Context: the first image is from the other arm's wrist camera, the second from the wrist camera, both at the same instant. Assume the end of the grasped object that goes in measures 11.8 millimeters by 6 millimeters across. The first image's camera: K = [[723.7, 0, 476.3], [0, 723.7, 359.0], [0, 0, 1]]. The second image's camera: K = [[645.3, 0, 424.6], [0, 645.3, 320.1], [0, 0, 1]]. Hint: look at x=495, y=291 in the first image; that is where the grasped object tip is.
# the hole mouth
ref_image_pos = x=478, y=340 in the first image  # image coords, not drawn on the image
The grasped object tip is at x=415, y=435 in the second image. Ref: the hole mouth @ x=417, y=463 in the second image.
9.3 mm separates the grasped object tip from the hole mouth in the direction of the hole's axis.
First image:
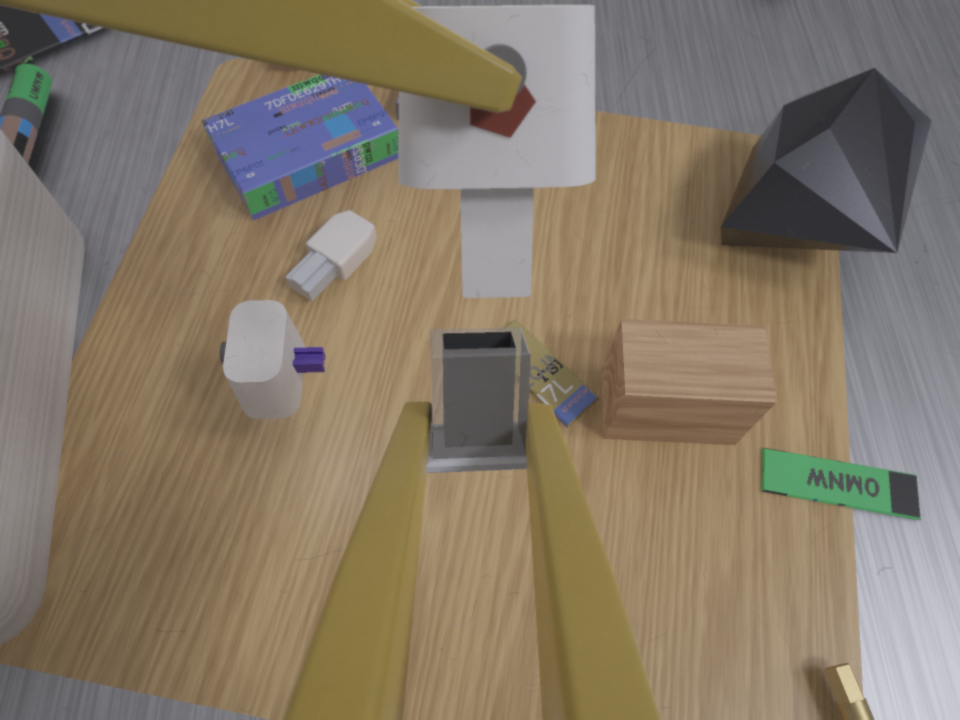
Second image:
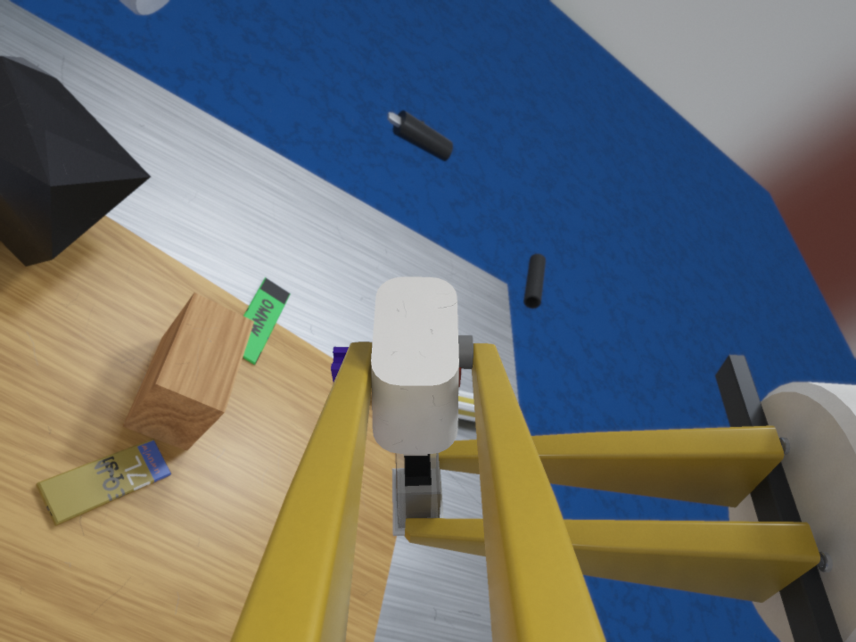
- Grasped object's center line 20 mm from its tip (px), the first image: x=496, y=177
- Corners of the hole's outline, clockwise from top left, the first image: x=442, y=333, x=511, y=331, x=516, y=347, x=443, y=349
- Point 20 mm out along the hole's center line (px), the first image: x=479, y=233
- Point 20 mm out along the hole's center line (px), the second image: x=417, y=424
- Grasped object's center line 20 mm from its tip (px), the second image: x=415, y=394
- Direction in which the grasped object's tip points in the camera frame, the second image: [-0.01, 0.63, 0.78]
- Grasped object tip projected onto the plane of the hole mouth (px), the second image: x=416, y=453
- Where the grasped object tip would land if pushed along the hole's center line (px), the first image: x=494, y=339
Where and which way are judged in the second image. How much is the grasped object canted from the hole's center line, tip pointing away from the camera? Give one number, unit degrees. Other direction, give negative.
1
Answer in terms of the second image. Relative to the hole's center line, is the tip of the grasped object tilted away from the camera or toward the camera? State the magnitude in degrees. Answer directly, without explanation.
Away, 1 deg
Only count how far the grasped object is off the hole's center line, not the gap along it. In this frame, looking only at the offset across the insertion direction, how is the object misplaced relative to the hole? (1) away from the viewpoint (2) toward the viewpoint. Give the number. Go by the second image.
1
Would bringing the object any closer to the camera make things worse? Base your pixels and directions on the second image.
No
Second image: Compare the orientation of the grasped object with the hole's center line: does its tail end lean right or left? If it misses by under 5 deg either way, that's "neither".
neither
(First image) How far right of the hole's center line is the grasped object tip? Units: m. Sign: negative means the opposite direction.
0.003
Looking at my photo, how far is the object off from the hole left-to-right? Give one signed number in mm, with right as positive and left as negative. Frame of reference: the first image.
+3 mm
